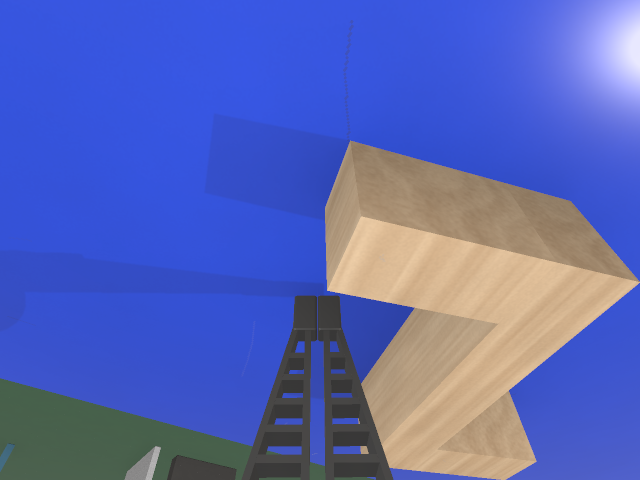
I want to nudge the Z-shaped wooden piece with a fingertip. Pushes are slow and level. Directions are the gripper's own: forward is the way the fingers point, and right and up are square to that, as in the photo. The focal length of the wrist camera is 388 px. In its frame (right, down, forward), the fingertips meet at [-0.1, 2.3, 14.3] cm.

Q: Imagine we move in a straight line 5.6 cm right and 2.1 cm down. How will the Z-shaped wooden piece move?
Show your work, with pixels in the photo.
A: The push goes from [317, 301] to [455, 334].
In the photo, it goes mostly right.
The center of mass is at [448, 355]. Projected to the push's height, it's at [440, 329].
The push's line passes through the center of mass.
Pushing right, through the center of mass, slides it with almost no turn.
Answer: It slides along with almost no turn.

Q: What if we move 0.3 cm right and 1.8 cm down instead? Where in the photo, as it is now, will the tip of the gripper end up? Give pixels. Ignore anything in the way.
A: [325, 331]

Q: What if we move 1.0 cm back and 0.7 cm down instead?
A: [317, 334]

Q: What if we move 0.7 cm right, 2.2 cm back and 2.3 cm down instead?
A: [335, 389]

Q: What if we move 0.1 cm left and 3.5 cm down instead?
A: [314, 355]

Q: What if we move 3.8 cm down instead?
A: [317, 358]

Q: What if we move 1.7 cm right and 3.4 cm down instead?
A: [357, 353]
